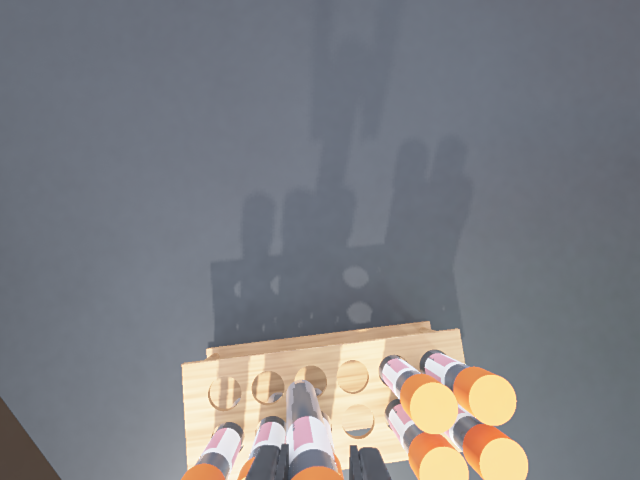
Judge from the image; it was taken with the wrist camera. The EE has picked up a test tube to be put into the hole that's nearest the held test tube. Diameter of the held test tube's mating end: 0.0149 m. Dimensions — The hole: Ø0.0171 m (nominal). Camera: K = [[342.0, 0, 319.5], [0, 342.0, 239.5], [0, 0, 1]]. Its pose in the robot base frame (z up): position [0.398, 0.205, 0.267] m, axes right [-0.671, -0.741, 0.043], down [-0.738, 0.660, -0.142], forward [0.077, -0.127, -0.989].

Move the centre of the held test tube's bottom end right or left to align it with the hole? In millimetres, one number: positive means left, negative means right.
-5.2
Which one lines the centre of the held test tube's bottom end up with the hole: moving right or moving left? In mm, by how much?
5.2 mm right
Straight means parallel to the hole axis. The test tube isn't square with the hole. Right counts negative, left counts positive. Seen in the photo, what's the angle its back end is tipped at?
-3°
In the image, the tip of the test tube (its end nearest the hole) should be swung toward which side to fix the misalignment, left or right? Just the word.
right
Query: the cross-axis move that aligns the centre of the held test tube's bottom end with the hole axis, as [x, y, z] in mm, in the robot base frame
[0.2, -7.2, 0.0]
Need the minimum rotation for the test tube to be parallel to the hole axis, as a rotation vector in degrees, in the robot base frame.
[-2, 3, 0]
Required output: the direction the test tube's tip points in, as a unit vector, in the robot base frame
[0.05, 0.03, -1.00]
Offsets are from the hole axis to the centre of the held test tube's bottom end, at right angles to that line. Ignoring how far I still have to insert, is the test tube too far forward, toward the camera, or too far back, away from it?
It's too far back.
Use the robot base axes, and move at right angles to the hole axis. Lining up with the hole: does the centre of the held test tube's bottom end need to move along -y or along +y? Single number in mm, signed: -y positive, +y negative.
7.2
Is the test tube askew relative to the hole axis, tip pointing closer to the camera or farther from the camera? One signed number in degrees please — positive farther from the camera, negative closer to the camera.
-1
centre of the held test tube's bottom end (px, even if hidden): (300, 394)
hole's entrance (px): (310, 382)
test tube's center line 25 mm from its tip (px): (303, 412)
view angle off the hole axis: 14 deg
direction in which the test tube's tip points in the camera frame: [-0.10, 0.13, 0.99]
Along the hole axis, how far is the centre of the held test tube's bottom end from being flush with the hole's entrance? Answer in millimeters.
Can't tell exactly from nearly end-on: roughly 0 to 9 mm. A look from the side would settle it.
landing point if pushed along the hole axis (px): (300, 392)
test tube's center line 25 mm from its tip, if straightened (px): (300, 411)
